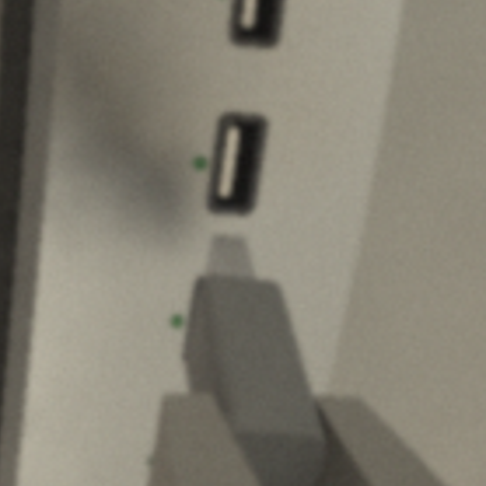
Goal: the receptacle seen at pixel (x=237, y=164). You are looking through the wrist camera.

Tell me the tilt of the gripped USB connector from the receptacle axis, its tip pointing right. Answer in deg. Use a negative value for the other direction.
8
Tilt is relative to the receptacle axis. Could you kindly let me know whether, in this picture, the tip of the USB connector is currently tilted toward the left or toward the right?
The tip is tilted toward the right.
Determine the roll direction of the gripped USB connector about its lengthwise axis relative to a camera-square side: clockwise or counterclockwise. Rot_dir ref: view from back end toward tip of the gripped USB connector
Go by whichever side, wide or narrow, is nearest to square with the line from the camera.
Clockwise
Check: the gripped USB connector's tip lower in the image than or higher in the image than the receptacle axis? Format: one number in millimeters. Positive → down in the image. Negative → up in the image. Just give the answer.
10.6
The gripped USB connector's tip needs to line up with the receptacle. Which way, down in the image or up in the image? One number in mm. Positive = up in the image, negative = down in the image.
10.6
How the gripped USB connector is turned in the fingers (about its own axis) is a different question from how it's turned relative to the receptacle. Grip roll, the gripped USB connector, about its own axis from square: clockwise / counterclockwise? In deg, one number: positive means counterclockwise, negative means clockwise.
0
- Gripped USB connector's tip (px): [221, 275]
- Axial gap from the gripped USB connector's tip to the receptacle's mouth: 12.6 mm
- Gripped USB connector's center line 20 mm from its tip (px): [240, 363]
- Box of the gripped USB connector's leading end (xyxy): [196, 232, 246, 315]
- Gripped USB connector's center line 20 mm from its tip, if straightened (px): [265, 350]
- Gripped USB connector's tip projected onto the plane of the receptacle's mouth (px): [197, 235]
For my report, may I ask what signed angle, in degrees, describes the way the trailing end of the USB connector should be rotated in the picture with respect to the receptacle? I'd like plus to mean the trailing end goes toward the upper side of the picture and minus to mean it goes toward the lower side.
+5°
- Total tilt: 9 degrees
